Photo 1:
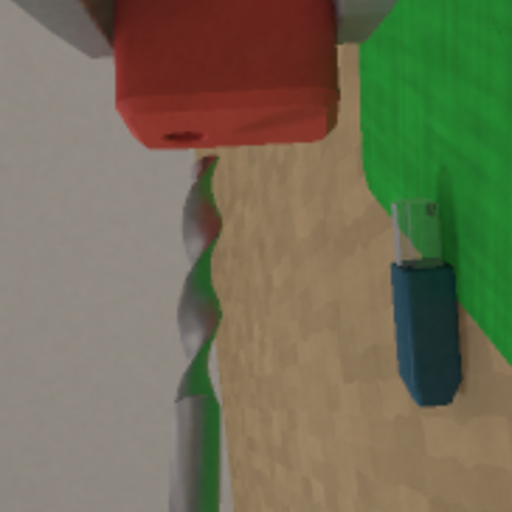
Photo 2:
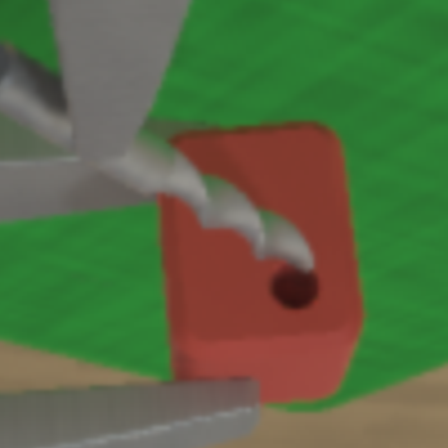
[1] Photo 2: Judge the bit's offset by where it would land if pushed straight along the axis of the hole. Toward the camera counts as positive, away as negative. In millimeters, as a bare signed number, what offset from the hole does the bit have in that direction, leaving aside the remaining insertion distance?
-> -2.6
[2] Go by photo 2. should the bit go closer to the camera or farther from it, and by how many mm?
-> closer to the camera, 2.6 mm
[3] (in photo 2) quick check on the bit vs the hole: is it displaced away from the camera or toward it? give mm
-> away from the camera, 2.6 mm
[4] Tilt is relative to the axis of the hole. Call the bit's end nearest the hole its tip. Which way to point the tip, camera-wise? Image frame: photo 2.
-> Toward the camera.
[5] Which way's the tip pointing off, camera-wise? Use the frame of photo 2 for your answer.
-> Away from the camera.
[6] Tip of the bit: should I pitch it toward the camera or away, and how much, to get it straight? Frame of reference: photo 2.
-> Toward, 9.2°
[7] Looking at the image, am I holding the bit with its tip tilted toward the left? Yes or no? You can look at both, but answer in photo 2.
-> No
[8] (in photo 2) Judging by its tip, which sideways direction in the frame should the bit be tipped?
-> Left
